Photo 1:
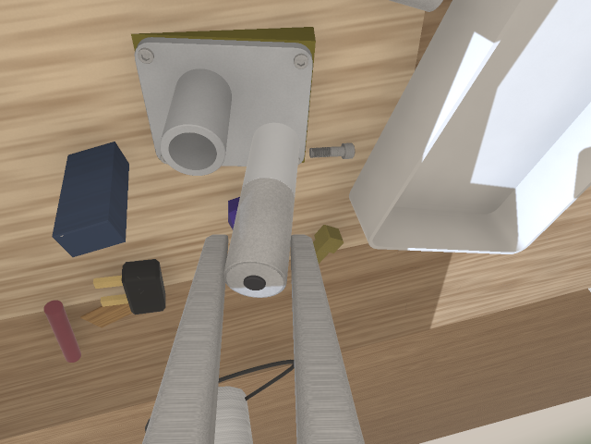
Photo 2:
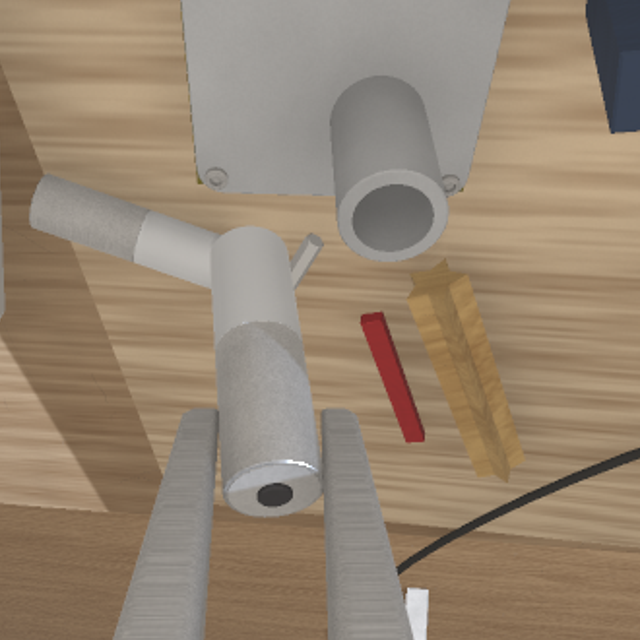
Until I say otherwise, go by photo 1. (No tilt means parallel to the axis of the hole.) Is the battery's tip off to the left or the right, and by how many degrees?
The right, 6°
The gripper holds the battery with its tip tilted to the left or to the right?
The tip is tilted to the right.
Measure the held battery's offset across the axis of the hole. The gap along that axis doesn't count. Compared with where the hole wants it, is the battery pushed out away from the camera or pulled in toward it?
Pulled in
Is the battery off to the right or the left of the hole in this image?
The right
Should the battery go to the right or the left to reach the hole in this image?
The left
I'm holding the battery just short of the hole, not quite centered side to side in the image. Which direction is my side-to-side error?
Rightward.
